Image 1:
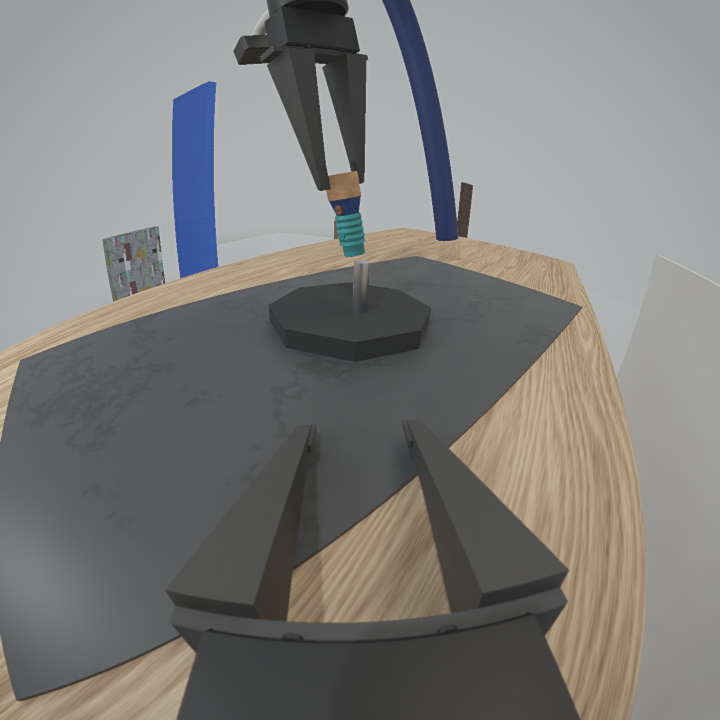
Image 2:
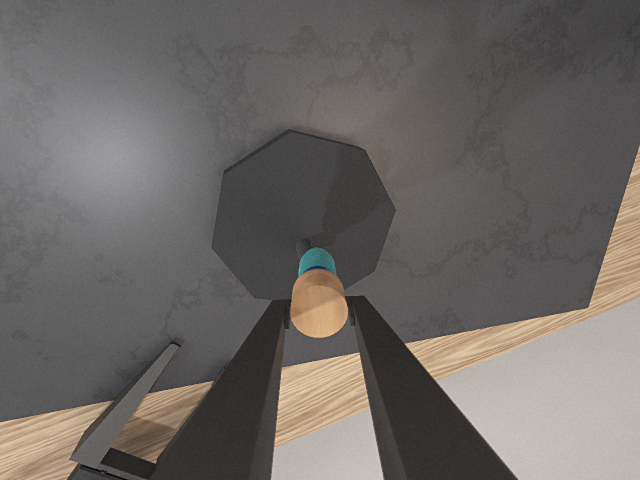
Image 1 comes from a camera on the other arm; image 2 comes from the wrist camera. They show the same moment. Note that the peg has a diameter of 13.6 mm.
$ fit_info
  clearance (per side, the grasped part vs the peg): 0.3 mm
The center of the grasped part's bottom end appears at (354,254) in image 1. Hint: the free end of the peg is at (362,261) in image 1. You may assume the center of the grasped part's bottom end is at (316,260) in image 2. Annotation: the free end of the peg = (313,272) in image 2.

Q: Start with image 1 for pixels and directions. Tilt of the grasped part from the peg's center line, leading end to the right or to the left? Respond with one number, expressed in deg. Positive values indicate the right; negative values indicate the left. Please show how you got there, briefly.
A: Leading end at (354,254)
50 mm back along its center line: (344,199)
If it were straight, that would be at (357,198)
The difference has a component of 12.3 px to the left
At about 1.18 px/mm, that's 12.3 / 1.18 = 10.4 mm
Its back end leans asin(10.4 / 50) = 12° that way, so its leading end points to the right
=> 12

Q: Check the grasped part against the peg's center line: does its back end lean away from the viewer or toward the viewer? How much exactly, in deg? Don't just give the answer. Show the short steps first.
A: If it were straight, the grasped part would be seen about 79° from end-on
It's seen about 78° from end-on
Its back end leans 79 - 78 = 1° toward the viewer, so its leading end points away from the viewer
=> toward, 1 deg

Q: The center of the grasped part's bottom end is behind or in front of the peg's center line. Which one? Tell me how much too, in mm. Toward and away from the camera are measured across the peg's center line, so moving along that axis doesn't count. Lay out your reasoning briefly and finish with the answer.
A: Image 1: leading end at (354,254), peg at (362,261)
Image 2: leading end at (316,260), peg at (313,272)
Let g be the gap along the axis, d the offset away from image 1's camera, and s the offset to the right in image 1
s ≈ -6.7 mm
In image 1 it looks 6.6 mm out along the axis: 0.98 g + 0.21 d = 6.6
In image 2 it looks 5.2 mm across the axis (right is positive): 0.85 d + 0.52 s = 5.2
Solving: g = 4.5 mm, d = 10.2 mm
=> behind, 10.2 mm

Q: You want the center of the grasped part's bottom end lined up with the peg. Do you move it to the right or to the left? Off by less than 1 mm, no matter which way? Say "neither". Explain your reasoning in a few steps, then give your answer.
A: Leading end at (354,254), peg at (362,261)
Gap along the axis ≈ 4.5 mm
Pushed straight on, it lands at (354,259)
Its miss has a component of 7.7 px to the left
Scale that way ≈ 1.15 px/mm
Offset = 7.7 / 1.15 = 6.7 mm
=> right
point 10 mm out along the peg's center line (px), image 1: (362,250)
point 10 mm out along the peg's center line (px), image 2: (315,279)
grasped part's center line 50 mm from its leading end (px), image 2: (318,292)
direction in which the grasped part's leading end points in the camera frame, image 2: [-0.02, -0.28, 0.96]
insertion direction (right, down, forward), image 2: [-0.20, -0.39, 0.90]
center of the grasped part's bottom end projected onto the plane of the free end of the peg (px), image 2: (315,257)

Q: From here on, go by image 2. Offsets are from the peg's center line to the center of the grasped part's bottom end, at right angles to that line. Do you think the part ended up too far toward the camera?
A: Yes
